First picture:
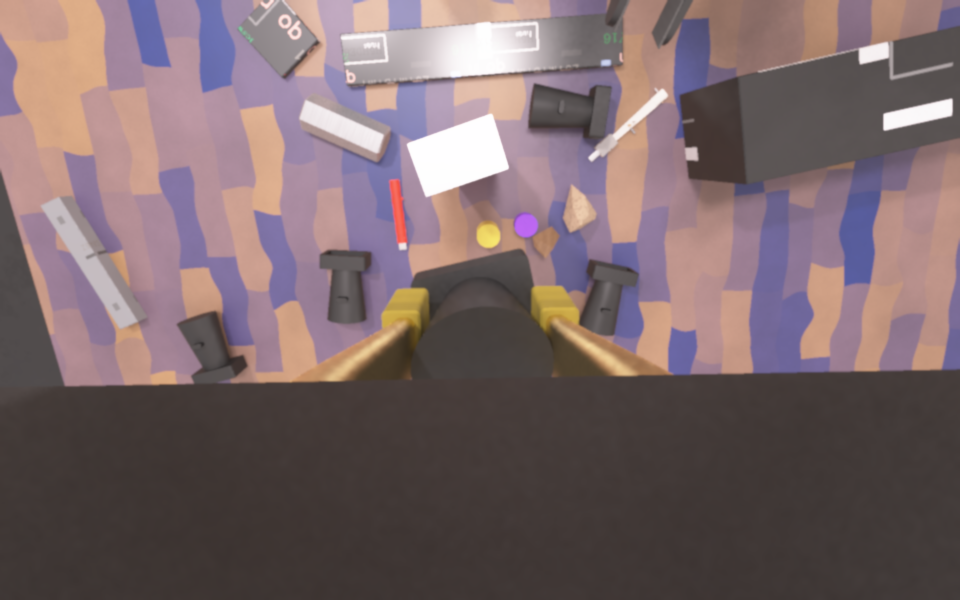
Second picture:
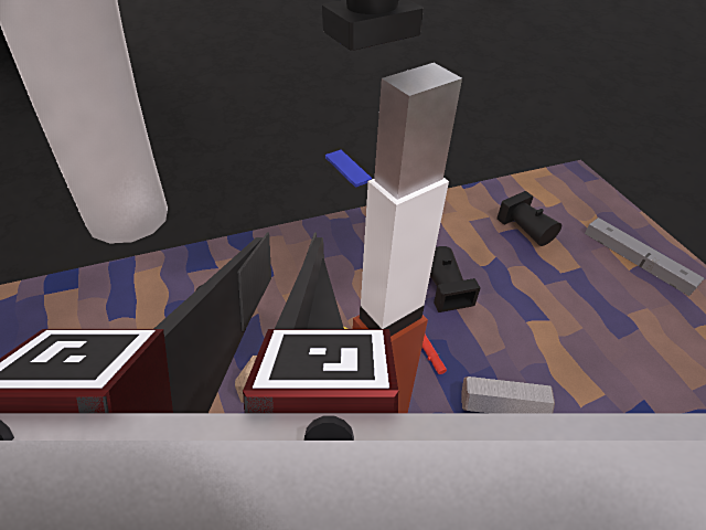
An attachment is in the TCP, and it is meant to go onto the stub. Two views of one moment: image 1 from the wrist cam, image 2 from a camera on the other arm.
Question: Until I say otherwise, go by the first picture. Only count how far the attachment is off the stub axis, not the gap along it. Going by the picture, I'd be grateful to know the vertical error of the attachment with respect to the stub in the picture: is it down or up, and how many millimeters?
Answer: Down, 38.7 mm
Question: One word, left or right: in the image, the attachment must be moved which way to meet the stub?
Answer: left
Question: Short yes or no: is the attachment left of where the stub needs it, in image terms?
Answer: No
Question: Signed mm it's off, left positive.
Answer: -5.0 mm
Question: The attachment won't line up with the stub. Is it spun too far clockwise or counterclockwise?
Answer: It's spun 5.4° too far clockwise.
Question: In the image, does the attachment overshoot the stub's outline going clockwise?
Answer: Yes.
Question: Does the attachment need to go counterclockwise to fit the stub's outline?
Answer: Yes
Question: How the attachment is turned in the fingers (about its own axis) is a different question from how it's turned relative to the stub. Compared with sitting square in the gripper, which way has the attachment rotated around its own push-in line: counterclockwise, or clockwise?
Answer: It has rotated counterclockwise, by 12.1 degrees.
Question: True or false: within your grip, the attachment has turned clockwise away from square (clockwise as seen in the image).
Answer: False
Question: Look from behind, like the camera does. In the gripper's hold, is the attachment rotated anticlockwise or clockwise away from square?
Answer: It's rotated anticlockwise by 12.1 degrees.
